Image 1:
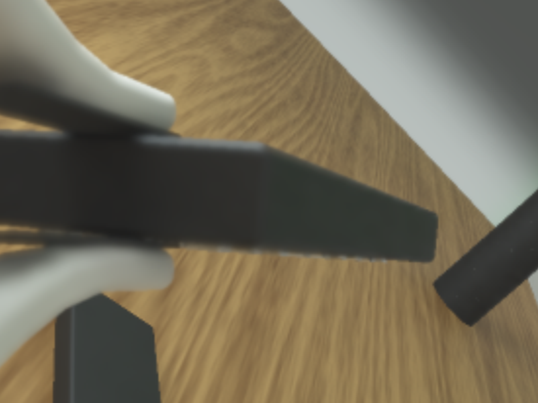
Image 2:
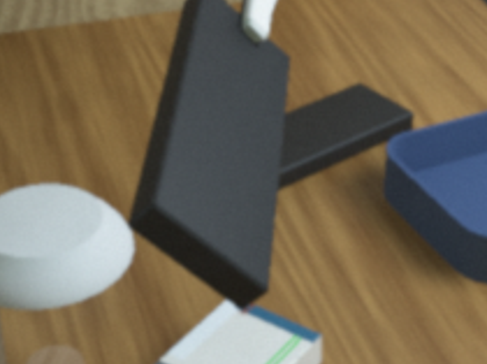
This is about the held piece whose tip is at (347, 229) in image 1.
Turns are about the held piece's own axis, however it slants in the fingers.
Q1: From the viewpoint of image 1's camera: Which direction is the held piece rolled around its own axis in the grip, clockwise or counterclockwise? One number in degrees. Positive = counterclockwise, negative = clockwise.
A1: -6
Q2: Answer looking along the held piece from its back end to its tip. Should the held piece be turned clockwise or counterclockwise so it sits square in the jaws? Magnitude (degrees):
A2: 6° counterclockwise
